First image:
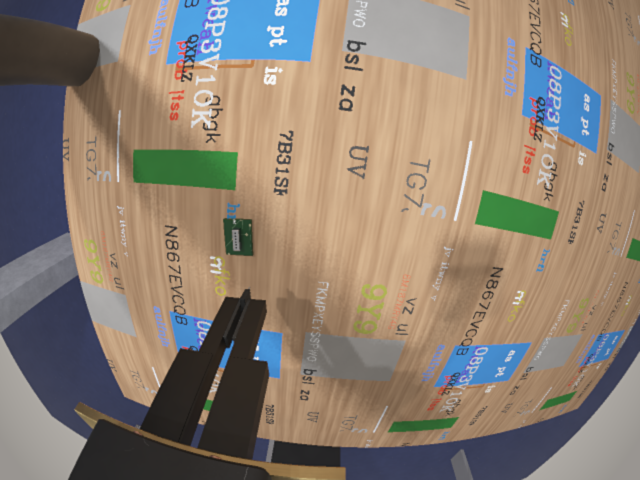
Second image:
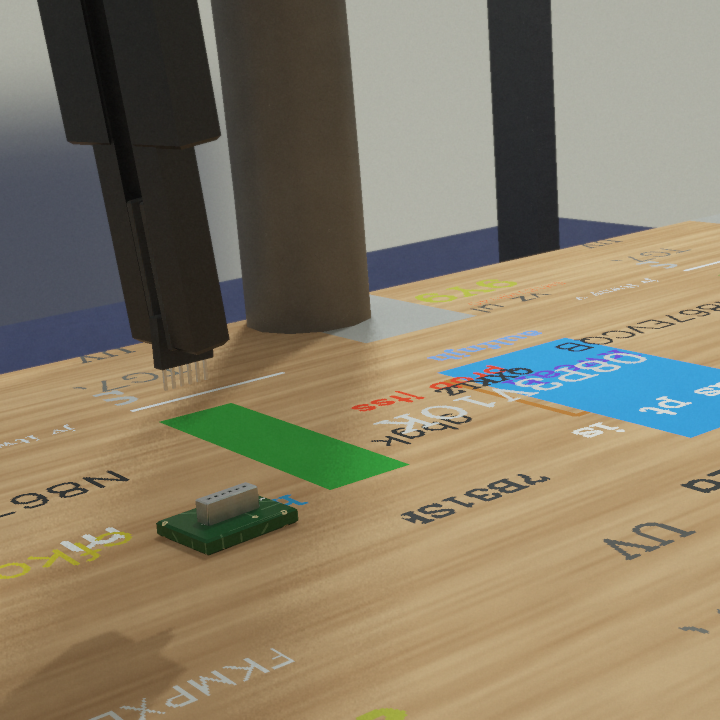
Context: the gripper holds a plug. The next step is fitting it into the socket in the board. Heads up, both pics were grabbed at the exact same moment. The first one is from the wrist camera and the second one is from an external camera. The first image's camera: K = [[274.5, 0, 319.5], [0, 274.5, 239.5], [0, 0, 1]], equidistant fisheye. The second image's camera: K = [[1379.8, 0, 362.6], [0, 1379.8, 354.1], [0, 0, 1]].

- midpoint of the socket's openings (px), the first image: (235,240)
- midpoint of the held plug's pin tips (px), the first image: (250,294)
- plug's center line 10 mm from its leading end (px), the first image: (247,301)
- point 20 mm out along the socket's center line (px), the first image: (227,249)
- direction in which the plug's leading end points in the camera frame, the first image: [0.03, -0.33, 0.94]
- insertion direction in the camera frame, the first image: [0.03, -0.34, 0.94]
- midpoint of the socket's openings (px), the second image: (226,492)
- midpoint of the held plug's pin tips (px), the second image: (186,384)
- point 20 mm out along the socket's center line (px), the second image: (219,426)
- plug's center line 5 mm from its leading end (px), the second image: (184,366)
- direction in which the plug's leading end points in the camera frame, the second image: [0.06, 0.97, 0.24]
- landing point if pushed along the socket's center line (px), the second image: (202,536)
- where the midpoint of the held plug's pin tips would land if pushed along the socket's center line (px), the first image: (263,269)
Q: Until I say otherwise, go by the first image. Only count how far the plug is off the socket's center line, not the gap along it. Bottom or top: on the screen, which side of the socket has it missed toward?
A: bottom
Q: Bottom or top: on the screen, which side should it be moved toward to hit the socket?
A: top
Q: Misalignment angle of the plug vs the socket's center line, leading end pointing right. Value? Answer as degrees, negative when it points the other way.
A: 0
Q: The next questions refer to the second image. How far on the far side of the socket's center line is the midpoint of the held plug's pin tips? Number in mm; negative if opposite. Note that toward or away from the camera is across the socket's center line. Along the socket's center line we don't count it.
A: -33.0
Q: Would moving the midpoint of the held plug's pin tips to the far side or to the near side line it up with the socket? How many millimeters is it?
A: 33.0 mm to the far side
